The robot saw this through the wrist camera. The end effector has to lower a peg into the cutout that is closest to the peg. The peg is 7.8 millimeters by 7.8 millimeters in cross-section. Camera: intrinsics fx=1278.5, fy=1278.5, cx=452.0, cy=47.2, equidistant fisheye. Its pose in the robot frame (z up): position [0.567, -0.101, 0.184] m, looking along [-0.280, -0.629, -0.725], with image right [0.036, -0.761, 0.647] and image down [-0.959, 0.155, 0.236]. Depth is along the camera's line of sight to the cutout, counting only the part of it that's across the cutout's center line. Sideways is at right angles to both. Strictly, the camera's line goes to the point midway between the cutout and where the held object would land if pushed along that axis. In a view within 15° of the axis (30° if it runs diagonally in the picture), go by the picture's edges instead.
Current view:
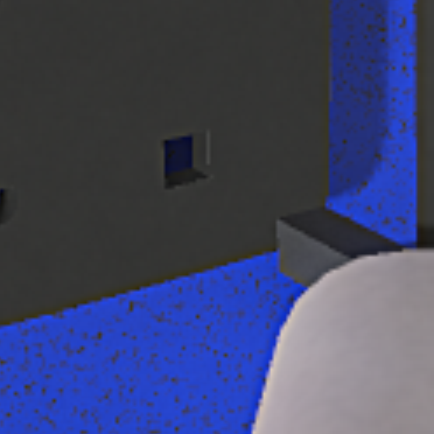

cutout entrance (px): (187, 160)
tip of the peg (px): (301, 238)
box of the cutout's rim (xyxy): [164, 131, 210, 188]
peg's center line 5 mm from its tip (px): (321, 249)
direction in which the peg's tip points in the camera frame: [-0.64, -0.18, 0.75]
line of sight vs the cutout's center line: 35°
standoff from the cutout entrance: 33 mm
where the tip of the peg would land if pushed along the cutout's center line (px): (183, 164)

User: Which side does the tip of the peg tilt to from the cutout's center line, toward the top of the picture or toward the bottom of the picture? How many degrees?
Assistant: down, 2°

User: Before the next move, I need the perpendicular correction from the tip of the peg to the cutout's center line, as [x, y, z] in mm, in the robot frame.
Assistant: [0.6, -0.7, 0.0]

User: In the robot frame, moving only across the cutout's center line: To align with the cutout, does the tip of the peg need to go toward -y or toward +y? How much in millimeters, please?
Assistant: -y, 1 mm

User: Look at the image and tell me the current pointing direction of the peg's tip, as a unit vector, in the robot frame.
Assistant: [-0.06, -0.02, -1.00]

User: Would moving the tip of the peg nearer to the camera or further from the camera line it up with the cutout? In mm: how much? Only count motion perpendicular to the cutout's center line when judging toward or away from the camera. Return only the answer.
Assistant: 0 mm
